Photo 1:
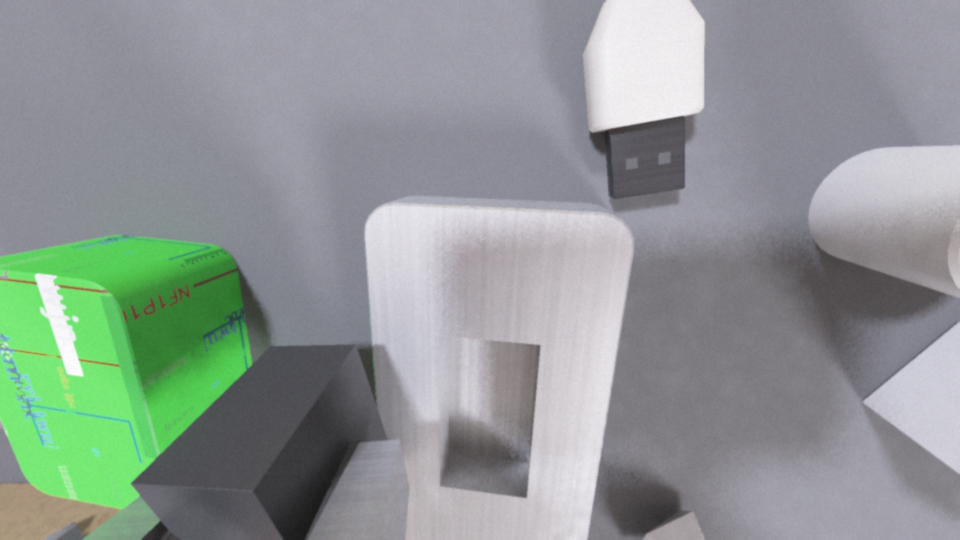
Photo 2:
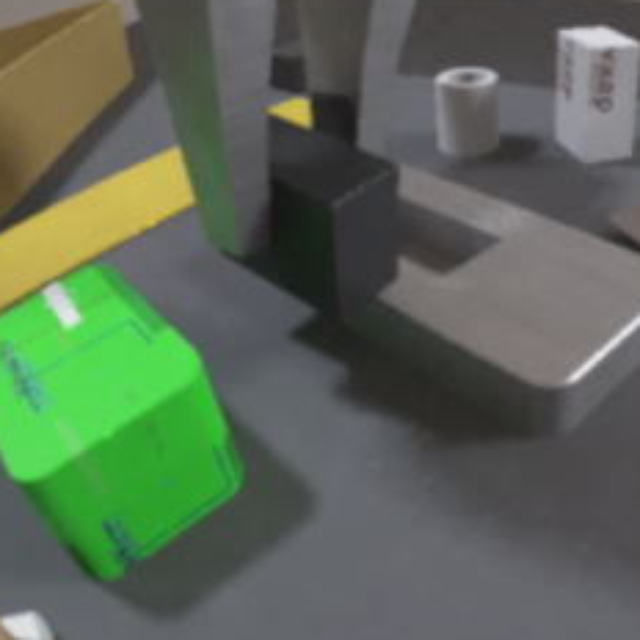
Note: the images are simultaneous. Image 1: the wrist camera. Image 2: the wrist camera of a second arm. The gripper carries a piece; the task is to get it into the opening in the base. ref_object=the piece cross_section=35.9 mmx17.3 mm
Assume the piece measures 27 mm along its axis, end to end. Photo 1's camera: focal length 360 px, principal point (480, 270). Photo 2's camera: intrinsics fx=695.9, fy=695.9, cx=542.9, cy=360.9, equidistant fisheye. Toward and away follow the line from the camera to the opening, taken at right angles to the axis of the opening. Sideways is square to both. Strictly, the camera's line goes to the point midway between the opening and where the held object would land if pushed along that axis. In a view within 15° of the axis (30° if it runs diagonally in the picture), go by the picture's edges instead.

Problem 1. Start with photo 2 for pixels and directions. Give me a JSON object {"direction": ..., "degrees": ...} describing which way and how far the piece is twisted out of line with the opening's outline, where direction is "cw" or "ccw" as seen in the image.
{"direction": "ccw", "degrees": 8}
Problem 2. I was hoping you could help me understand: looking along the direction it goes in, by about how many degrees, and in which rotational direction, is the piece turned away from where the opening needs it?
8° counterclockwise
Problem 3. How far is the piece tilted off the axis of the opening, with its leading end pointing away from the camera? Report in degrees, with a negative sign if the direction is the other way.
7
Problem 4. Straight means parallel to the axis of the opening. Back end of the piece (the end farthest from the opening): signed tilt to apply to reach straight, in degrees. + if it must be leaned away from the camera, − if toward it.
7°
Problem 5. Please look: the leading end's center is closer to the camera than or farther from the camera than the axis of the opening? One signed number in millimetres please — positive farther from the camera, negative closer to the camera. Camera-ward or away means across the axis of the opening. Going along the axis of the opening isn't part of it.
-16.0
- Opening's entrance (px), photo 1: (485, 422)
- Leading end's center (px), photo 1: (340, 415)
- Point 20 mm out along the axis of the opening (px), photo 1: (470, 511)
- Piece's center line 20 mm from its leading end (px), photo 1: (279, 518)
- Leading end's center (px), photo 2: (305, 265)
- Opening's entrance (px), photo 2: (414, 230)
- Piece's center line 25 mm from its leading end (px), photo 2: (296, 160)
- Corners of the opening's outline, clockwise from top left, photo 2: (330, 223), (391, 192), (505, 238), (443, 276)
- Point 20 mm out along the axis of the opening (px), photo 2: (407, 151)
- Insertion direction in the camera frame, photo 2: [-0.02, 0.76, 0.65]
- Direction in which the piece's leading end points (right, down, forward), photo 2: [-0.14, 0.69, 0.71]
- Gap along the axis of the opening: 4.8 mm
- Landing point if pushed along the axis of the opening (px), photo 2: (309, 284)
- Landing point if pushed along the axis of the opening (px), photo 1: (351, 400)
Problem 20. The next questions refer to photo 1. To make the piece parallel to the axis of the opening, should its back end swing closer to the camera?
Yes
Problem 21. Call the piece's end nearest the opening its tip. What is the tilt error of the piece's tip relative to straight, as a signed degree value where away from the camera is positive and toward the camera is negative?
-8°
